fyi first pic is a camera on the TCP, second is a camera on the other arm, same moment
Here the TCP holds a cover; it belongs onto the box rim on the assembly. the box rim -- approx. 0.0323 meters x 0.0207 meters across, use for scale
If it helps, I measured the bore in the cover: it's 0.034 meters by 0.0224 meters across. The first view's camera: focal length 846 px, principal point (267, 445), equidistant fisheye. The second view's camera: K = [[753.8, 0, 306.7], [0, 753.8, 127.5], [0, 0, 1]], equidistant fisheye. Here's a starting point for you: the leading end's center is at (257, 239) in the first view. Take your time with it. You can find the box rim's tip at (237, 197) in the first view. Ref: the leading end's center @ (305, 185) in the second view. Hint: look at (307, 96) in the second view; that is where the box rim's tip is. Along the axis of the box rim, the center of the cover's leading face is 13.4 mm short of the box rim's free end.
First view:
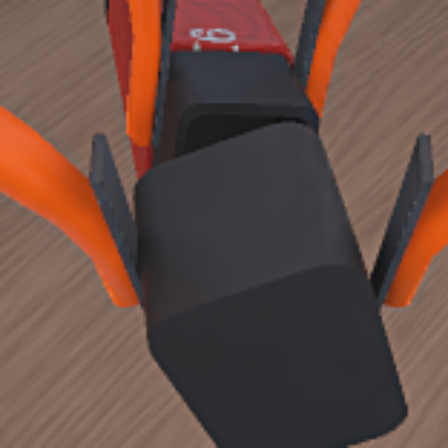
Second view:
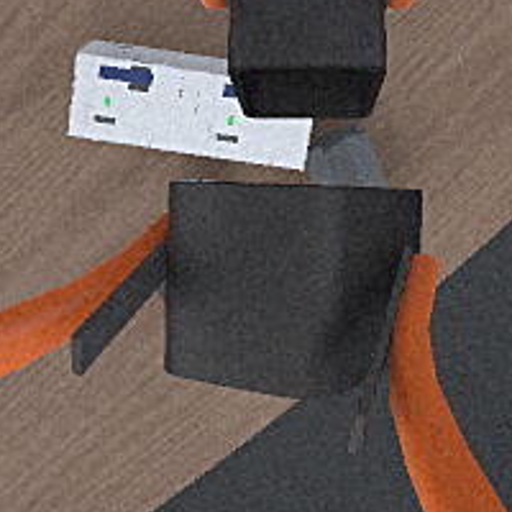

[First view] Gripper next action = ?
Swing the cover's rear end 4° to the right and 5° nearer to the camera, pivoting on its leading end. Roll it 27° clockwise, as seen from its rear end. Move the cover 0.001 m to the left and 0.002 m further from the camera. Then guide it straight on.
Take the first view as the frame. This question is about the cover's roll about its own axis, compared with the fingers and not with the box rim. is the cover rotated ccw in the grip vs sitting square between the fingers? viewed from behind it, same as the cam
yes
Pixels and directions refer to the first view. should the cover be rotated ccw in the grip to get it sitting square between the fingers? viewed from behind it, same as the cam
no
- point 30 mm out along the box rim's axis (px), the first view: (284, 331)
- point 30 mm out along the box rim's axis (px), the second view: (307, 303)
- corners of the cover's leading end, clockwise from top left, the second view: (152, 179), (329, 185), (431, 189), (289, 185)
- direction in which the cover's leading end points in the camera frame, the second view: [0.03, -1.00, 0.08]
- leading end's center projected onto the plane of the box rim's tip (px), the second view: (305, 92)
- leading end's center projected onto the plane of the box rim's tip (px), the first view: (238, 186)
